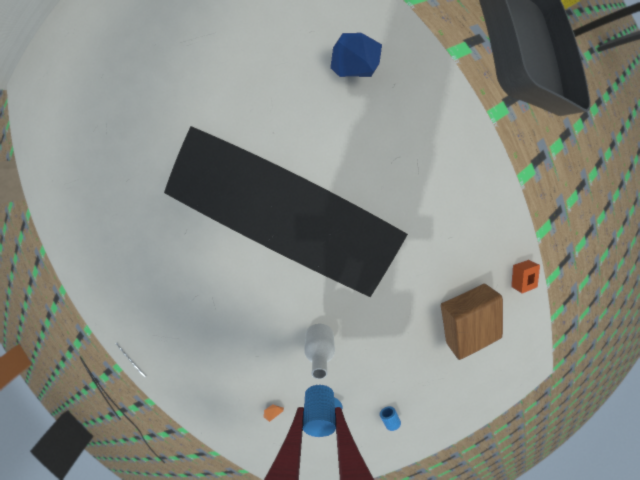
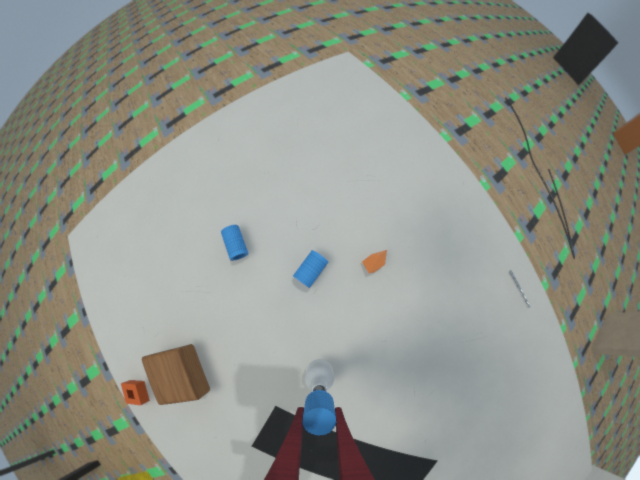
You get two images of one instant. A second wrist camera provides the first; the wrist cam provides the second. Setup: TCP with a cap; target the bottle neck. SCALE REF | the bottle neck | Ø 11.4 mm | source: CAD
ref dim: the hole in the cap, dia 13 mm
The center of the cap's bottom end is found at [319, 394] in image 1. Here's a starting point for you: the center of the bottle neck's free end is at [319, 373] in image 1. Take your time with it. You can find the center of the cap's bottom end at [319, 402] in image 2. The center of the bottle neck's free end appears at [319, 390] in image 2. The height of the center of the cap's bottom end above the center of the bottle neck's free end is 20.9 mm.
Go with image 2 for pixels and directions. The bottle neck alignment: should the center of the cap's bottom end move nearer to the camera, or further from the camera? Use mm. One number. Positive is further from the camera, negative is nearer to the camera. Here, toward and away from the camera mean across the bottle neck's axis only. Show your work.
Image 2: leading end at [319, 402], bottle neck at [319, 390]
Image 1: leading end at [319, 394], bottle neck at [319, 373]
Let g be the gap along the axis, d the offset away from image 2's camera, and s the offset to the right in image 2
s ≈ 0.0 mm
In image 2 it looks 8.2 mm out along the axis: 0.36 g + 0.93 d = 8.2
In image 1 it looks 13.8 mm out along the axis: 0.68 g - 0.73 d = 13.8
Solving: g = 21.0 mm, d = 0.7 mm
=> -0.7
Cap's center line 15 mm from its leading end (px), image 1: [319, 411]
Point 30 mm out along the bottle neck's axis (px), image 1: [319, 404]
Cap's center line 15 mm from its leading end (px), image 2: [319, 411]
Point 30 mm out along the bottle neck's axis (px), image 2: [319, 406]
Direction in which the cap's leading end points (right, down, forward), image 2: [0.00, 0.22, 0.98]
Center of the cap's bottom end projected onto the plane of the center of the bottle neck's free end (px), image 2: [319, 391]
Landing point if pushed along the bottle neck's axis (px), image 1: [319, 373]
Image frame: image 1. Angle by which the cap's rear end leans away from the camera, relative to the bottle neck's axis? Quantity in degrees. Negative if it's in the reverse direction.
0
